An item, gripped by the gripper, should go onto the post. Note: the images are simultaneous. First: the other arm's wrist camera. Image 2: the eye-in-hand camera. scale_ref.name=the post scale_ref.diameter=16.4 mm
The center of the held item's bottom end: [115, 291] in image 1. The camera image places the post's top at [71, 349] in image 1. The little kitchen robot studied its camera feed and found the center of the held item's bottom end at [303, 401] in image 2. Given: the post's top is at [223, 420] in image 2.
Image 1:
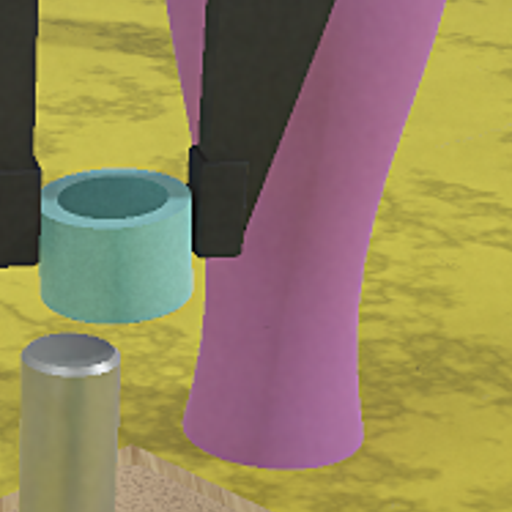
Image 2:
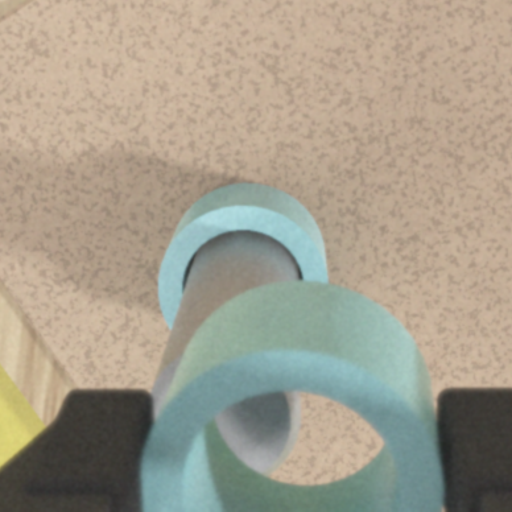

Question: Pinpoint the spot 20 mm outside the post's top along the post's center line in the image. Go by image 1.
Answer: [74, 235]
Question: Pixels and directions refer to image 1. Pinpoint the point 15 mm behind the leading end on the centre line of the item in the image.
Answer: [113, 208]
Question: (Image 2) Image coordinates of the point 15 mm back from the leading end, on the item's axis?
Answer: [292, 480]
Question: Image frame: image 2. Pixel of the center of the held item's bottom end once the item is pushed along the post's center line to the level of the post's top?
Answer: [303, 372]
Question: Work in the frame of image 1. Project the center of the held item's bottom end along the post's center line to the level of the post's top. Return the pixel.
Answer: [114, 334]
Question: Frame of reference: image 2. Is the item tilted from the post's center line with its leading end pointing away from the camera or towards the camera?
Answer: Towards
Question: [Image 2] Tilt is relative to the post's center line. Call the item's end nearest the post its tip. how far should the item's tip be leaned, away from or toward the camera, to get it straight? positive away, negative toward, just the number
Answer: +3.3°
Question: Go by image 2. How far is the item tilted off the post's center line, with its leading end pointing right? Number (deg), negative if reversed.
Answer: 4.1
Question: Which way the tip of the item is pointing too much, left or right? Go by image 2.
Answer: It points too much to the right.
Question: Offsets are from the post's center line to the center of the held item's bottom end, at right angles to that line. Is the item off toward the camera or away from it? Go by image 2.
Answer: toward
